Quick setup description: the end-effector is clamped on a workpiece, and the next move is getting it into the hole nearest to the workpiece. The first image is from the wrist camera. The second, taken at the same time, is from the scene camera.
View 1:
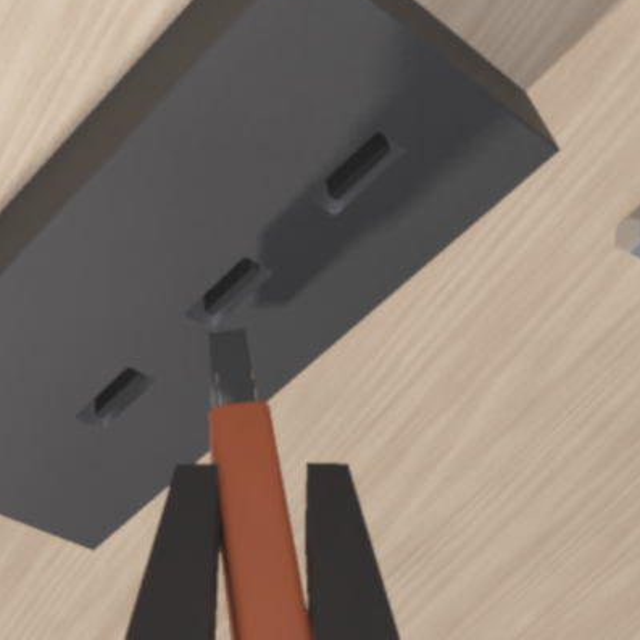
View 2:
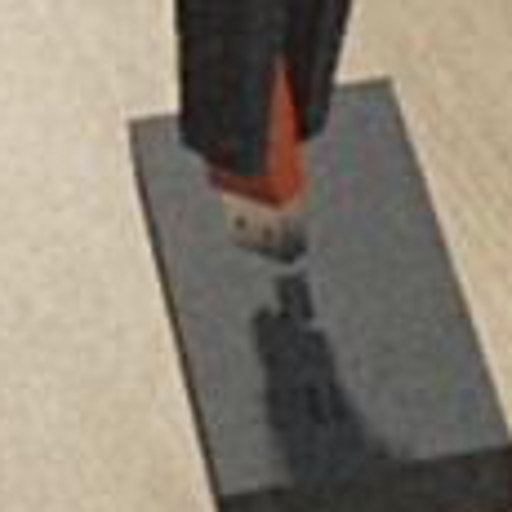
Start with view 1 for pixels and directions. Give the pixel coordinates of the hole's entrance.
[227, 293]

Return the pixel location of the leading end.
[227, 360]

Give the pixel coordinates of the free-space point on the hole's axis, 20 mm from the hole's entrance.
[244, 411]

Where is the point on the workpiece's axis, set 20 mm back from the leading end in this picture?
[247, 497]

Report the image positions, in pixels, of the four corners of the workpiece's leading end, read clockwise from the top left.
[208, 330], [244, 327], [244, 388], [210, 392]

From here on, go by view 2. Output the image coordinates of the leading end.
[269, 248]

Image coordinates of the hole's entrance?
[294, 298]

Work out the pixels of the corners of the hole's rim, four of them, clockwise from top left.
[271, 276], [303, 271], [317, 320], [285, 325]

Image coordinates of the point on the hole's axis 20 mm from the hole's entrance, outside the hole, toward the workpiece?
[283, 196]

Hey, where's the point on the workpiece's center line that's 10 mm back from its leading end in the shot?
[259, 197]

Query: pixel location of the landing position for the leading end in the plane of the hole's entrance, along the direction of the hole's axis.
[273, 284]

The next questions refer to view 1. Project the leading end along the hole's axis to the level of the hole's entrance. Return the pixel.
[222, 321]

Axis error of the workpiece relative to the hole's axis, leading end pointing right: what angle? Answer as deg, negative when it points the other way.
-1.0

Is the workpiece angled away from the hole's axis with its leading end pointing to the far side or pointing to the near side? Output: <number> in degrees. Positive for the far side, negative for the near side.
-3.8

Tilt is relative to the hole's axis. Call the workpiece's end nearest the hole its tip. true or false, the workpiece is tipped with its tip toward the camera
true

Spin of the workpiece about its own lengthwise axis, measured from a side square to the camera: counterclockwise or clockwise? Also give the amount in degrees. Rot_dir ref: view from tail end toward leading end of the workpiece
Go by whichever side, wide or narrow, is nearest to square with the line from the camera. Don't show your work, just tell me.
5.3° clockwise

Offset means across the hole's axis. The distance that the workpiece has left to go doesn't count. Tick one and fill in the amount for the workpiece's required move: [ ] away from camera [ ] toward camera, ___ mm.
Toward camera, 5 mm

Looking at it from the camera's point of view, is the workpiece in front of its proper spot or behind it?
behind

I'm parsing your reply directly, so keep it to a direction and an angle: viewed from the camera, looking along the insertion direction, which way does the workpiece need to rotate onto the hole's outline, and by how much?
clockwise 41.3°

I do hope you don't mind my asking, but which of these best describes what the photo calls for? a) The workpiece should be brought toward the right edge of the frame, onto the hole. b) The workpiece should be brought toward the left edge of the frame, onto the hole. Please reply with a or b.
a

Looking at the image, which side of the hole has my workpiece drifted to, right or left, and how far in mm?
Left, 1 mm
